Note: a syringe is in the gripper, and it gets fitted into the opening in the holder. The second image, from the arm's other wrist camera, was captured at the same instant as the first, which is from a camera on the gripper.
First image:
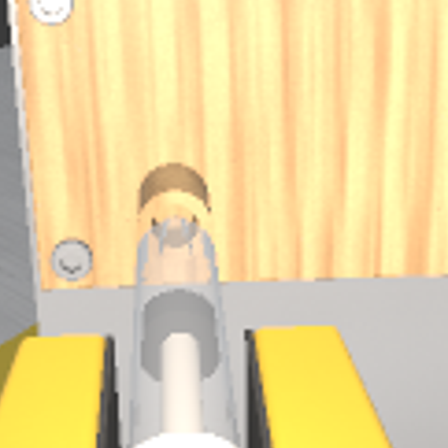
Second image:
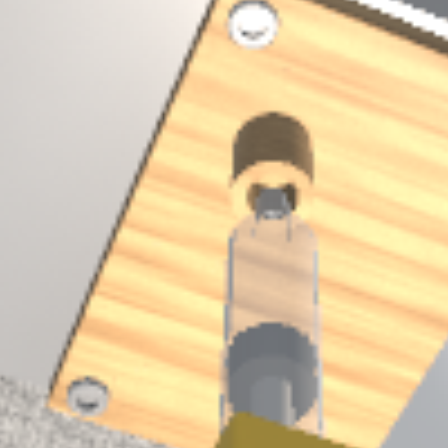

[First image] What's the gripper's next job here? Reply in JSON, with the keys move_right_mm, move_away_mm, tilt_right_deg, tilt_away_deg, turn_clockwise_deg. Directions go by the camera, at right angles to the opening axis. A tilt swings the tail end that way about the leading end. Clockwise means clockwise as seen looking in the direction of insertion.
{"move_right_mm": 0.0, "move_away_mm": 0.0, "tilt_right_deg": 0, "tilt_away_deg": 0, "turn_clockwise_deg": 0}
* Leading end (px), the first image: (174, 227)
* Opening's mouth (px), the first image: (174, 226)
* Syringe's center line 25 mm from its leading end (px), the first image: (177, 296)
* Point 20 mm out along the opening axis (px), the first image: (177, 279)
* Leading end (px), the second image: (272, 199)
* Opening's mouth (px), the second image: (272, 197)
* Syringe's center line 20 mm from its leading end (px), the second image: (272, 286)
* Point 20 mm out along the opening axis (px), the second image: (272, 284)
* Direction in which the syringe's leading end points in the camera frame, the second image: [0.02, -0.66, 0.75]
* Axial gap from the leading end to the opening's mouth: 0.5 mm
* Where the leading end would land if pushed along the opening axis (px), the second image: (272, 197)
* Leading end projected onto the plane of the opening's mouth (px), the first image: (174, 226)
